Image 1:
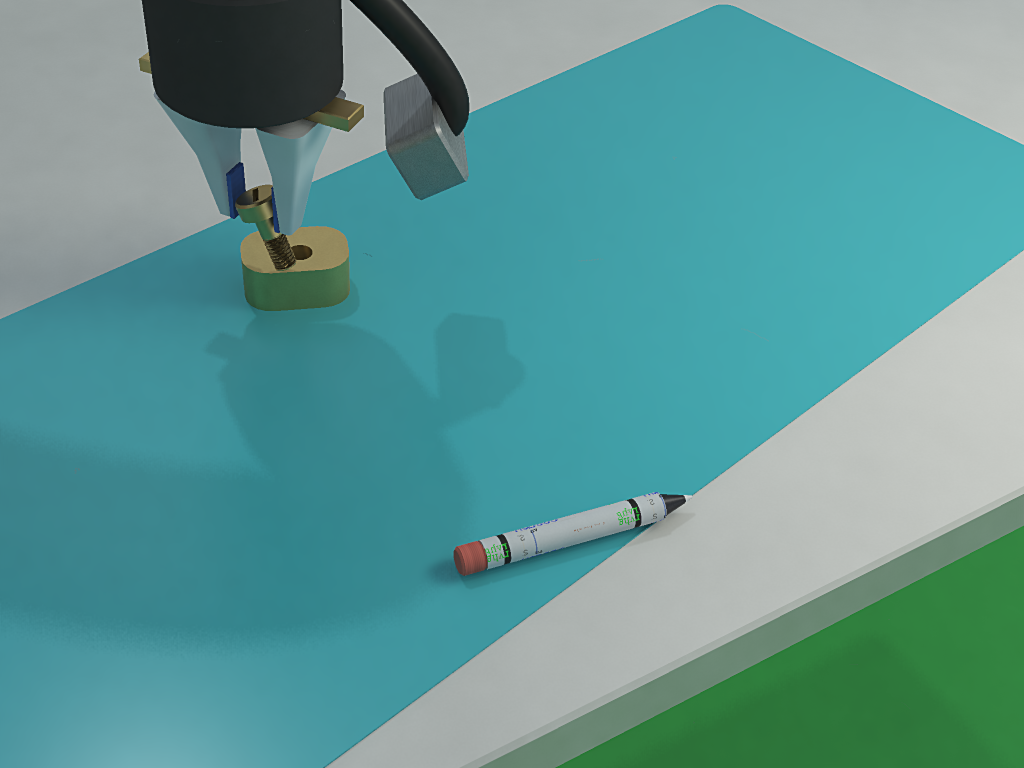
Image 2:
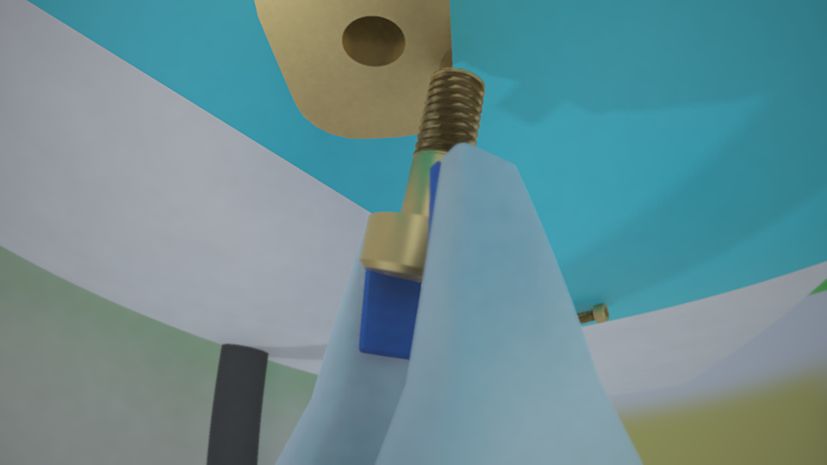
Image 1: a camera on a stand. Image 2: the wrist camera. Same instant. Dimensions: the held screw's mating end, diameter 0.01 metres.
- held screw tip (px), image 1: (286, 265)
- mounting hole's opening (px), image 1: (299, 252)
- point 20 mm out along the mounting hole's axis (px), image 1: (297, 214)
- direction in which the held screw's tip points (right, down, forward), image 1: [0.28, 0.79, 0.54]
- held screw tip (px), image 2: (458, 82)
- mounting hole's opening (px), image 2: (373, 42)
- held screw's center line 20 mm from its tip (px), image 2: (437, 189)
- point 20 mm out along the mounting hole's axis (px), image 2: (358, 122)
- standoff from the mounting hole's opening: 4.4 mm
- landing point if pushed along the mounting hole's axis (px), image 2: (457, 67)
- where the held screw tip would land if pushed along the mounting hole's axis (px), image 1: (286, 273)

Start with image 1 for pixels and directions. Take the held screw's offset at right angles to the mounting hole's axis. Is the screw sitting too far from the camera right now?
No

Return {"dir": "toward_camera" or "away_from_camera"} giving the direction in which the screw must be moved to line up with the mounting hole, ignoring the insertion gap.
{"dir": "away_from_camera"}

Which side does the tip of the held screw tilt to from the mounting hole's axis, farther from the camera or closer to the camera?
closer

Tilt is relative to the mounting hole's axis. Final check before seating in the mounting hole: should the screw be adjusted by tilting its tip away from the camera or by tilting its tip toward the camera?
It should be adjusted by tilting its tip 11° away from the camera.

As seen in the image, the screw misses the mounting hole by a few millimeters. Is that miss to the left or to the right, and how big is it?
To the left, 6.1 mm

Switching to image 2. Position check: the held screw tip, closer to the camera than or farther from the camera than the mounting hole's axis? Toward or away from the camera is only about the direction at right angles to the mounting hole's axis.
farther

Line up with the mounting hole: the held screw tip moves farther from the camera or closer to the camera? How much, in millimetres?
4.5 mm closer

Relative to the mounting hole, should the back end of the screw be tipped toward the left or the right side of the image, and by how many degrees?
Toward the right side, 9 degrees
